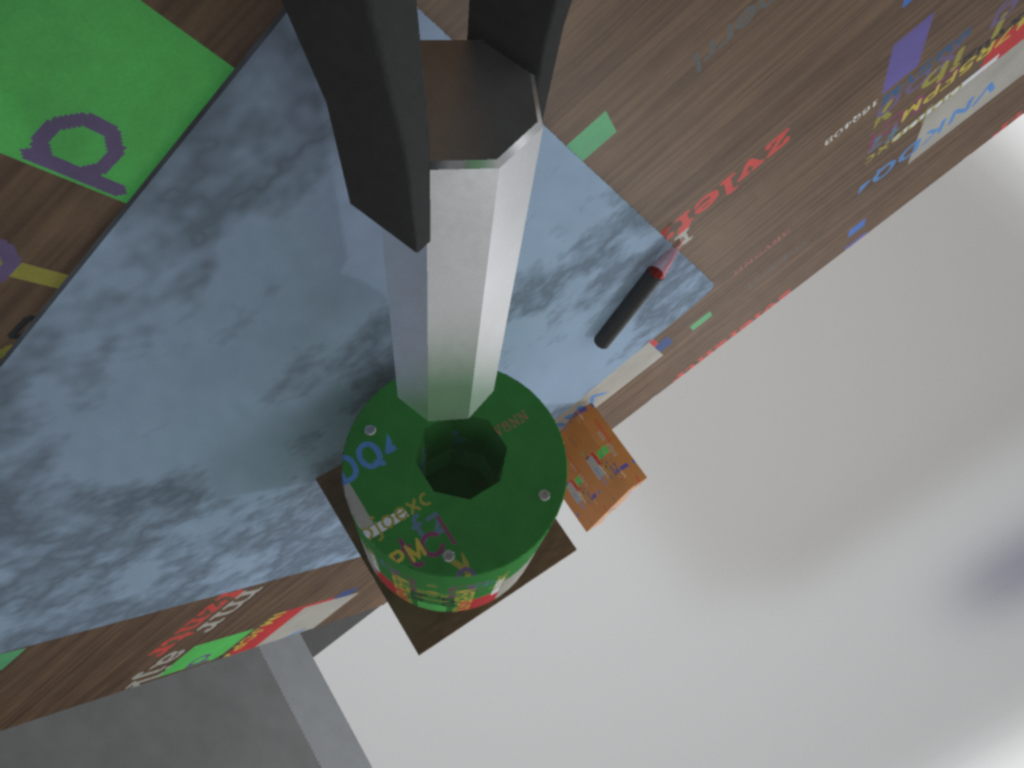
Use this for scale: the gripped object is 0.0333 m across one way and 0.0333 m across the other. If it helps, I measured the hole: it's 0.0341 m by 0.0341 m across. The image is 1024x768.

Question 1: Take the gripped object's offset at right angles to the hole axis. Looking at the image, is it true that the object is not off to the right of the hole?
Yes
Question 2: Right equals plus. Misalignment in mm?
-9 mm
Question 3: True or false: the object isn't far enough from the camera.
False
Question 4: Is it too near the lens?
No
